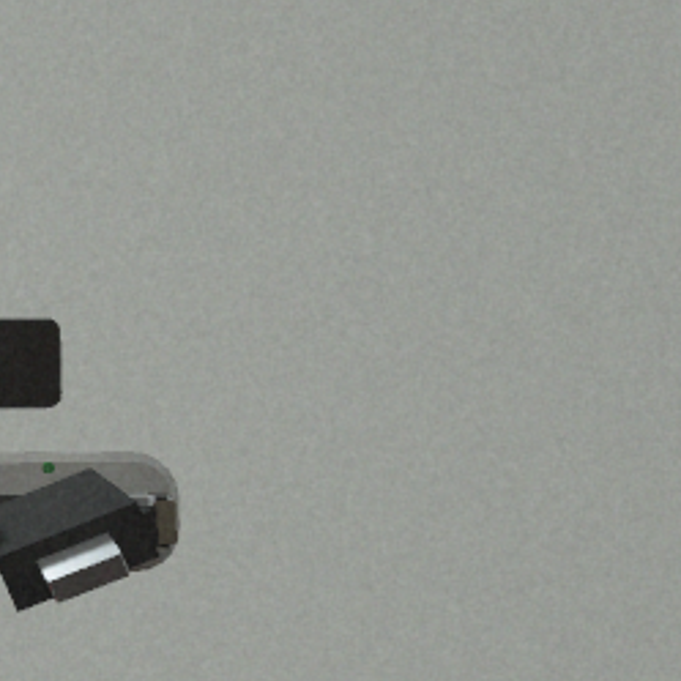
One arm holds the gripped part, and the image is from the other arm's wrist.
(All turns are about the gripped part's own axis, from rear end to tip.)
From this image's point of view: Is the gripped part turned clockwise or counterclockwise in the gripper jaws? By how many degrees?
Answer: 23.3° counterclockwise
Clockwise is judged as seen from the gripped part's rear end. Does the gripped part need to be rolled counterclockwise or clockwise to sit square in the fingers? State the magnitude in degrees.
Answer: 23.3° counterclockwise
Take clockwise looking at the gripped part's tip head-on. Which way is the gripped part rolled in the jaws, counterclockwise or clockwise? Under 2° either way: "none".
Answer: counterclockwise
